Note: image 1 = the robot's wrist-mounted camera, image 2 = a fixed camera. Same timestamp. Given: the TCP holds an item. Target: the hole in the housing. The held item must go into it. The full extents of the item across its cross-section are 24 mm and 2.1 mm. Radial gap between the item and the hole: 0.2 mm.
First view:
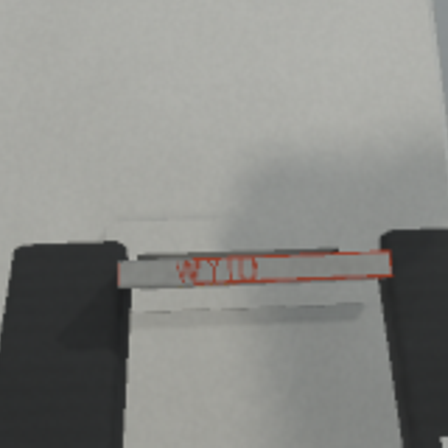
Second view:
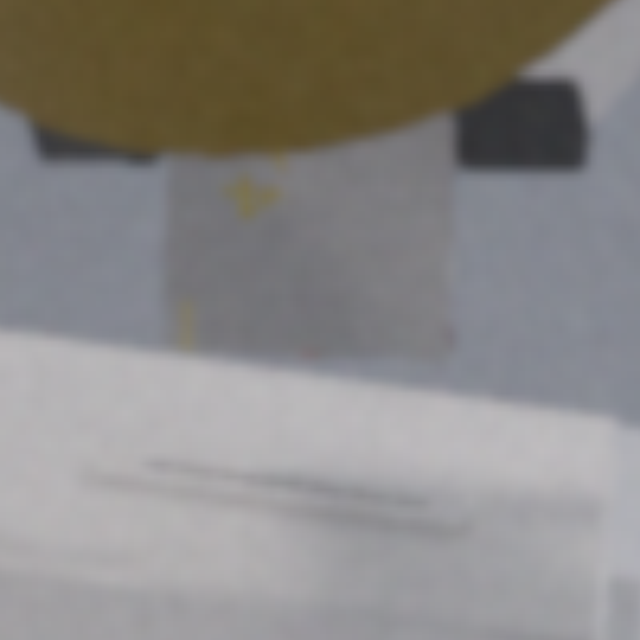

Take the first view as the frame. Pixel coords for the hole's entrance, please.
(239, 262)
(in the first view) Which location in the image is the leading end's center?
(254, 274)
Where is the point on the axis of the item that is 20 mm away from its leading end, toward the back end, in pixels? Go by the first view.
(254, 271)
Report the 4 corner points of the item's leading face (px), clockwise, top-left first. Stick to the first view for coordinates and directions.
(146, 268), (361, 260), (363, 281), (146, 289)
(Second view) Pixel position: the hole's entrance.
(285, 483)
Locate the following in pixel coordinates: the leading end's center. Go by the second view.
(306, 354)
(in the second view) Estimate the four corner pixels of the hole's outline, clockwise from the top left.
(146, 458), (428, 500), (426, 508), (143, 466)
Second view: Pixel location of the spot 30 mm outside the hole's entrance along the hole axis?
(334, 142)
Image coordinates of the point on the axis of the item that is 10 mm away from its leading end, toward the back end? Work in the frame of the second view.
(308, 239)
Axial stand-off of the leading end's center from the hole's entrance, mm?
12.2 mm
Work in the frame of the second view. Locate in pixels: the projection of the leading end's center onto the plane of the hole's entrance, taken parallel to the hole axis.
(287, 491)
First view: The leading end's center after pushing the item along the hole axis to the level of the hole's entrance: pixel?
(242, 283)
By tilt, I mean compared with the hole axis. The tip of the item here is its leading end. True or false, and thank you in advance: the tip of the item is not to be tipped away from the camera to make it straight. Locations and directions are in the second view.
True
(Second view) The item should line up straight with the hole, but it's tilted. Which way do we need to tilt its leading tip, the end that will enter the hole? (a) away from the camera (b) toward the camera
b
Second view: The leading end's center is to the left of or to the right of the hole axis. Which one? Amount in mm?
0.2 mm right
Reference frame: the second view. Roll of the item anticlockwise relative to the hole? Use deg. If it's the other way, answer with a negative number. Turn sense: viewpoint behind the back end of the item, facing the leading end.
0
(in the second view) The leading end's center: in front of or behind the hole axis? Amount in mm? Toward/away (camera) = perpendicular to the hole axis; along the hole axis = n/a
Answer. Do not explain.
2.3 mm in front
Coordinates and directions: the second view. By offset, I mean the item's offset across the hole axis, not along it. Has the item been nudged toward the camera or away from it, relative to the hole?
Toward it
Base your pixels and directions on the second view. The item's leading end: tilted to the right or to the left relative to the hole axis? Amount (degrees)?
7° right
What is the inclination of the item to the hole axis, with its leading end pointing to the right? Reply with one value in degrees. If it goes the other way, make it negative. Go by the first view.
7
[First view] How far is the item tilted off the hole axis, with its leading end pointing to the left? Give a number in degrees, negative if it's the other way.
-7
